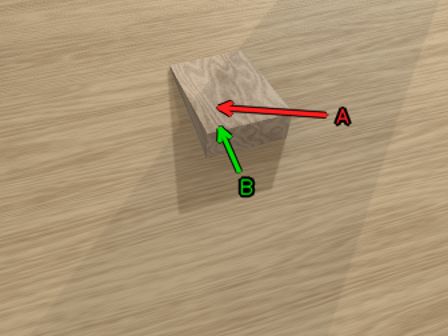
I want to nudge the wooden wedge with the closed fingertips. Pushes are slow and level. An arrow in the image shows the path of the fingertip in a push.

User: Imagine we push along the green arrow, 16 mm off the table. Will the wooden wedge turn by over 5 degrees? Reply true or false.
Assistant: true

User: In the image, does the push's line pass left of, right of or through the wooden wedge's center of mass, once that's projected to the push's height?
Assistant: Left of it

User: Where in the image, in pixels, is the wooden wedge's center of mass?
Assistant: (231, 104)

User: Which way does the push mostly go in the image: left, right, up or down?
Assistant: up

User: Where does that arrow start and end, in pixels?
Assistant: From (238, 170) to (220, 128)
